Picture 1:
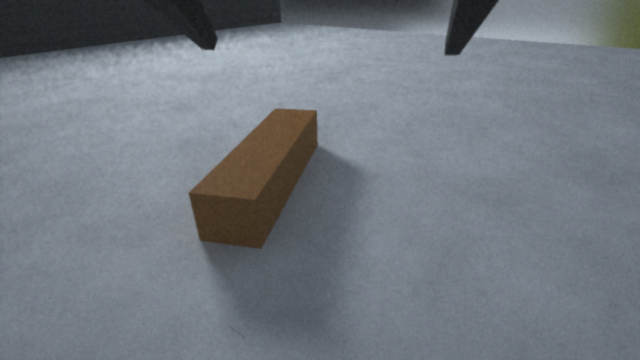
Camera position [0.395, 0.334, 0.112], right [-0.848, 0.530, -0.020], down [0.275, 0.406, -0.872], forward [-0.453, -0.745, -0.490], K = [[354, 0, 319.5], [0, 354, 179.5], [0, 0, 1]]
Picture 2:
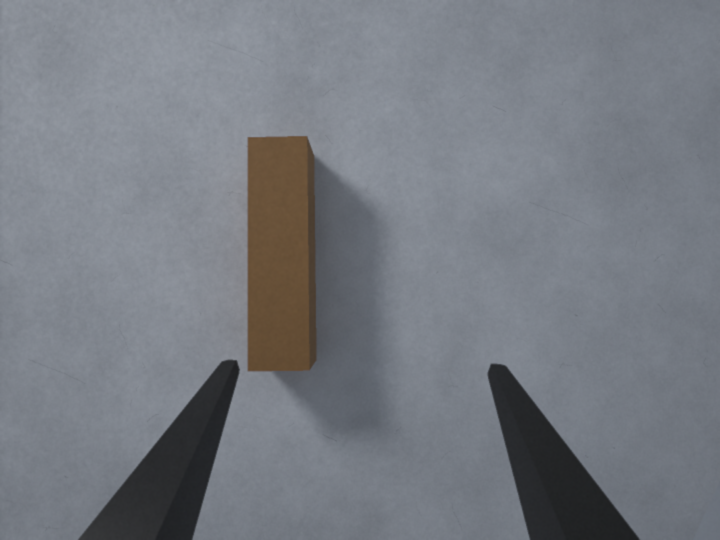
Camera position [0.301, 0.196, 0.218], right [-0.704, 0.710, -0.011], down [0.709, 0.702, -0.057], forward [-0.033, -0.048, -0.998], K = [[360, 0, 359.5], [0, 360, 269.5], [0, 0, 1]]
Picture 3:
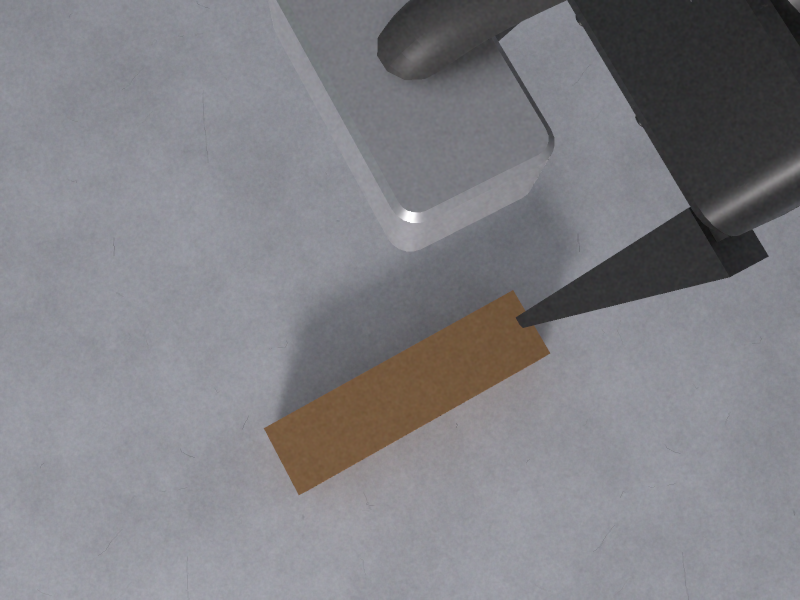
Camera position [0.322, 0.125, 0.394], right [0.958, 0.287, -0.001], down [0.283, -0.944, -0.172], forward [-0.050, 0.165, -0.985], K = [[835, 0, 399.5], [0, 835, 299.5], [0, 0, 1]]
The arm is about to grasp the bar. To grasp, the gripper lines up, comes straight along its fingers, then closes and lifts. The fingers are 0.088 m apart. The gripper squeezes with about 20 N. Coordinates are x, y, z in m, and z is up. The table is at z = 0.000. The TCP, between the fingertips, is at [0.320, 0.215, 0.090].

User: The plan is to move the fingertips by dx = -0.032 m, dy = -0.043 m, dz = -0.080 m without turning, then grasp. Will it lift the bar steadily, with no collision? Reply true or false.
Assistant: false

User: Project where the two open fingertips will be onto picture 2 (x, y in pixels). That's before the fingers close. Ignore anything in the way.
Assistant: [273, 243] and [424, 245]

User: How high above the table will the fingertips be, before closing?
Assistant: 0.010 m

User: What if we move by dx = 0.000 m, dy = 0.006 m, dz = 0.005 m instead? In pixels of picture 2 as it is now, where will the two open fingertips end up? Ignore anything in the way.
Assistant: [244, 379] and [506, 383]

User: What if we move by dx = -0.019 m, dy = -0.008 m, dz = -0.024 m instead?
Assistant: [277, 306] and [486, 309]
